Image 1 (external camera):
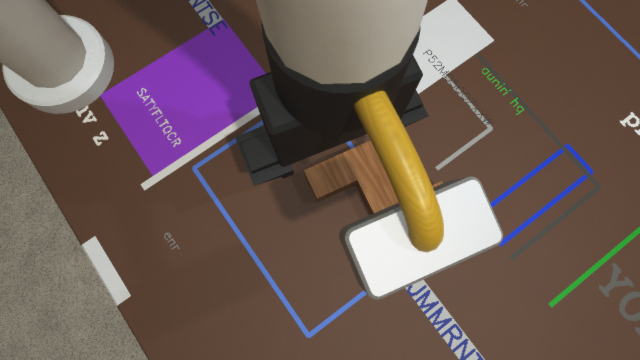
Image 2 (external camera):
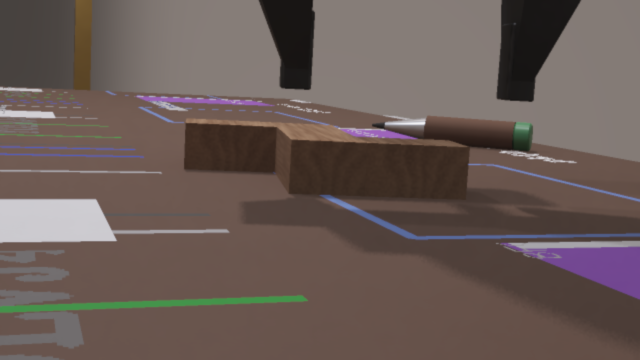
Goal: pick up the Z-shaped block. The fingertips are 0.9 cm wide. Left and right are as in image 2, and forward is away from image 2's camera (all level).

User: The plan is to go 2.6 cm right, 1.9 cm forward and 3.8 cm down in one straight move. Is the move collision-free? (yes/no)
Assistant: no
